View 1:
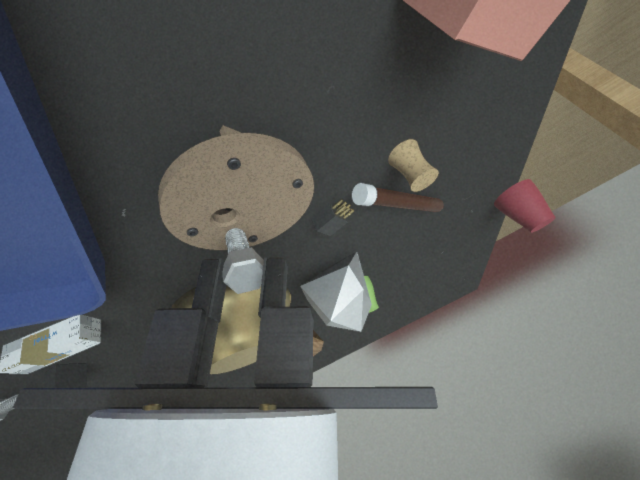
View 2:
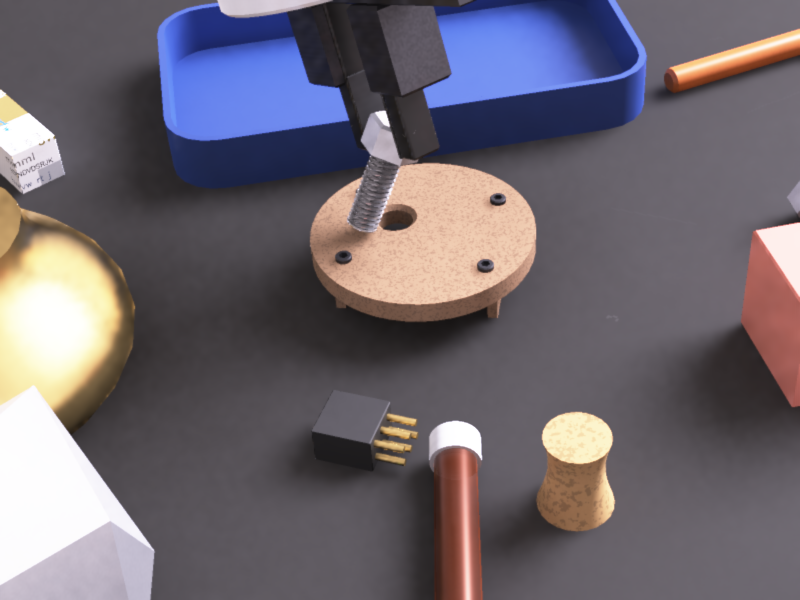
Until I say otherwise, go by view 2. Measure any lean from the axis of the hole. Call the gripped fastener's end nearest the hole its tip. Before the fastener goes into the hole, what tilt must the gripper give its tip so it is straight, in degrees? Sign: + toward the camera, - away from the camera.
-11°
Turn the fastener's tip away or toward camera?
away
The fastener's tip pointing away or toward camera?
toward
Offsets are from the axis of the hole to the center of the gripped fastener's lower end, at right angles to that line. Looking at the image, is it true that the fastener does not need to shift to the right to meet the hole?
No
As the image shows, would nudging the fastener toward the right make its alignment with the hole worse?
No
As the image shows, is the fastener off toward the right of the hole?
No
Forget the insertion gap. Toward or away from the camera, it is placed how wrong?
Too much toward the camera
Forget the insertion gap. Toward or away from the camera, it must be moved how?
Away from the camera
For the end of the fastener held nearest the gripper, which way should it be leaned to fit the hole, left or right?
left
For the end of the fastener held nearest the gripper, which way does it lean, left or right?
right
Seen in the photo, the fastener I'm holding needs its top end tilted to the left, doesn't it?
Yes
